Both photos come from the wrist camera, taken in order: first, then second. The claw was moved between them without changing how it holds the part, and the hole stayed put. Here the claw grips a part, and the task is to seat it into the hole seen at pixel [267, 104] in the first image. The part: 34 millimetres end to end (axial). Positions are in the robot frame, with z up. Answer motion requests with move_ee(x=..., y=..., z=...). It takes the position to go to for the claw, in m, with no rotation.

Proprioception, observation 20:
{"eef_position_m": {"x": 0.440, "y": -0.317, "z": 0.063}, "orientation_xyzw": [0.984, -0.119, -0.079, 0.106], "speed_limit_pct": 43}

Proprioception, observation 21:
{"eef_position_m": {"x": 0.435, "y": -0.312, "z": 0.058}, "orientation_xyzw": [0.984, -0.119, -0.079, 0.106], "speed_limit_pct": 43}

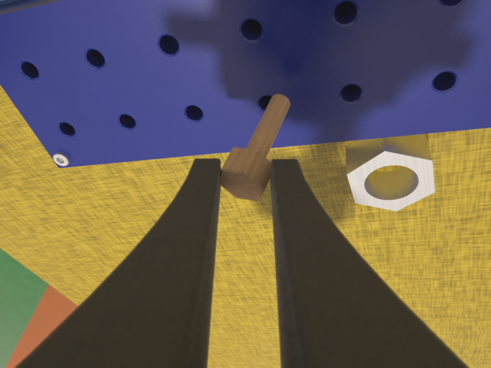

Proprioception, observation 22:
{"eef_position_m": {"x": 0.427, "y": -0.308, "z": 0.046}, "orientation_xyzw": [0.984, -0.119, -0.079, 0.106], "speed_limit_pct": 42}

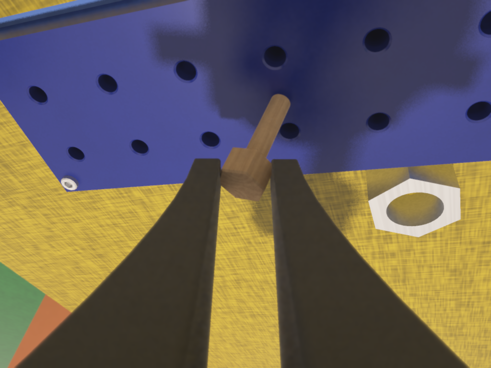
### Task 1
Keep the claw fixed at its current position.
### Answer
move_ee(x=0.427, y=-0.308, z=0.046)
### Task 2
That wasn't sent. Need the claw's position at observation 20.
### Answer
{"x": 0.440, "y": -0.317, "z": 0.063}
